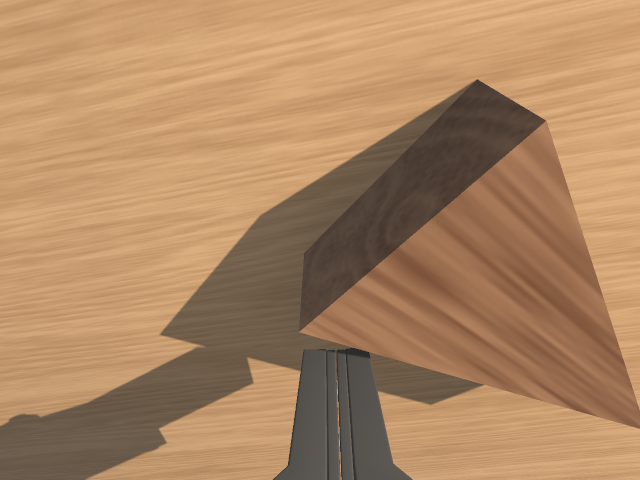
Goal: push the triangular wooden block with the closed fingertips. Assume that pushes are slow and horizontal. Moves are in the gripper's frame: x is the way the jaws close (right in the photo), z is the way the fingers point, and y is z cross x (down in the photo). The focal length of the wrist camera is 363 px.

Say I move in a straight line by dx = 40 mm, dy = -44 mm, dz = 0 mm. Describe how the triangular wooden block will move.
It slides, and turns clockwise by about 55° (seen from above).

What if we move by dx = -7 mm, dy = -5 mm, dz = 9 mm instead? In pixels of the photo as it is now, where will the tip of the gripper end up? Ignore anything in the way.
(310, 335)

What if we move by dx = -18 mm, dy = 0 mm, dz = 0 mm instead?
(269, 376)
